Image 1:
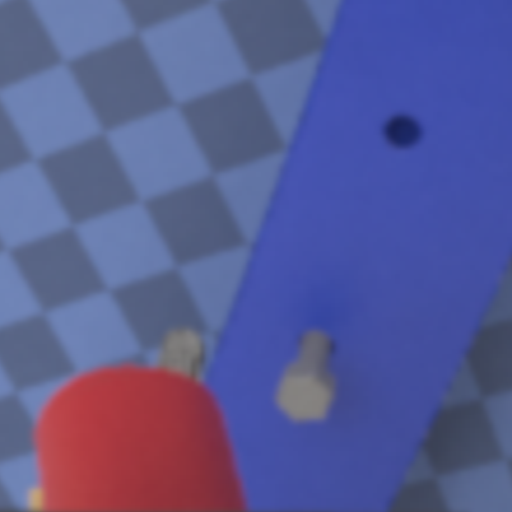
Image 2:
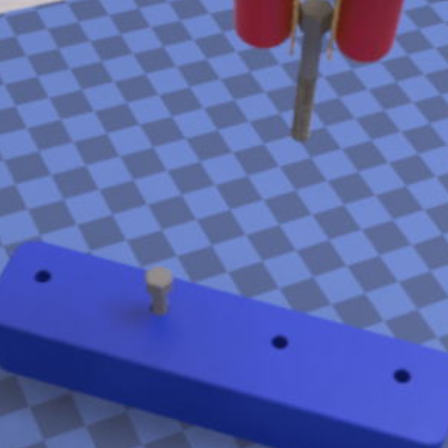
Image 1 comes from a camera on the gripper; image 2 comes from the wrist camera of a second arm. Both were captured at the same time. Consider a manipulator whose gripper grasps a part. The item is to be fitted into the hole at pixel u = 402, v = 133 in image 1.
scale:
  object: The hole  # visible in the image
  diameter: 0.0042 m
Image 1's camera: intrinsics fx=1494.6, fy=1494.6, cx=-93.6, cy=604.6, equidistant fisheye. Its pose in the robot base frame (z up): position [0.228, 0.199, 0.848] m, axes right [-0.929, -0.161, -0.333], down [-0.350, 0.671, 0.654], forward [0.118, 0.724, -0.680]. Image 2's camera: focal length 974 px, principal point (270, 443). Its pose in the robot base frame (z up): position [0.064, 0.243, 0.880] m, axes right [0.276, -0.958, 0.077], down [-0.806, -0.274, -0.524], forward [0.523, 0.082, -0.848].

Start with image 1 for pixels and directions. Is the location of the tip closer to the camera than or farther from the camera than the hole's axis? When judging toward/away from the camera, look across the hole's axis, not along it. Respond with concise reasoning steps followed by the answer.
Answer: Image 1: tip at (184, 346), hole at (402, 133)
Image 2: tip at (299, 135), hole at (279, 341)
Let g be the gap along the axis, d the offset away from image 1's camera, and s the offset to the right in image 1
s ≈ -15.8 mm
In image 1 it looks 21.5 mm out along the axis: 0.4 g + 0.91 d + 0.1 s = 21.5
In image 2 it looks 44.1 mm out along the axis: 0.62 g + 0.05 d - 0.79 s = 44.1
Solving: g = 50.8 mm, d = 3.1 mm
Answer: farther
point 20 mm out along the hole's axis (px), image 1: (391, 209)
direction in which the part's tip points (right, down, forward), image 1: [0.28, -0.67, 0.69]
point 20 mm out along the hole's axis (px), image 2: (286, 289)
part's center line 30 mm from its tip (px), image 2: (315, 15)
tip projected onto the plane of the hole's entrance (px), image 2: (279, 292)
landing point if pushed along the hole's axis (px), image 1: (265, 118)
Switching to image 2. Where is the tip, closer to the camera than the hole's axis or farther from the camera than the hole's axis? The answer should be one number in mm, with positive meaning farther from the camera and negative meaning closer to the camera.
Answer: 16.0
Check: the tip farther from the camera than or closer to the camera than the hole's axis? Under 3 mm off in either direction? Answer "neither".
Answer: farther
